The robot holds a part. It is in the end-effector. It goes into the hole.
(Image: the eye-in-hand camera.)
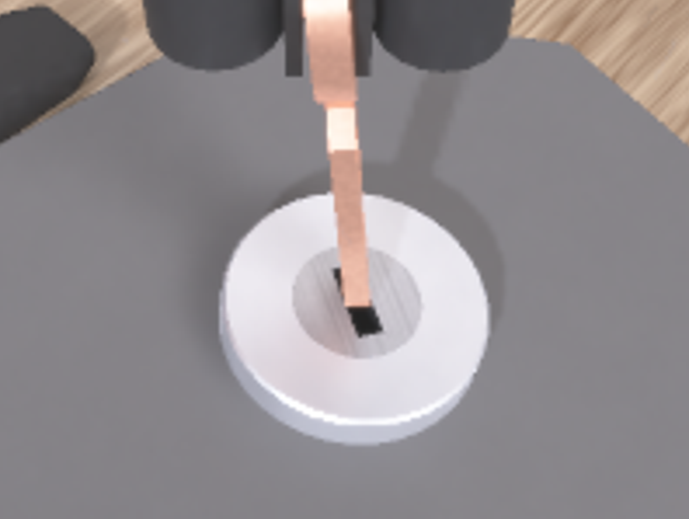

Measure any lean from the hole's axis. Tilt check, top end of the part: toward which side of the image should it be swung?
Right
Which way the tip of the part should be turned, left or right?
It should be turned to the left.
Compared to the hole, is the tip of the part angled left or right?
Right.
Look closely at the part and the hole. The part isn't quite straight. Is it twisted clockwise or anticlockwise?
clockwise
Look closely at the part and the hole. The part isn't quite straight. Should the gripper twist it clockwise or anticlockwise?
anticlockwise
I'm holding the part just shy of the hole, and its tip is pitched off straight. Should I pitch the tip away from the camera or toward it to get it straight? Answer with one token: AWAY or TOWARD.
AWAY
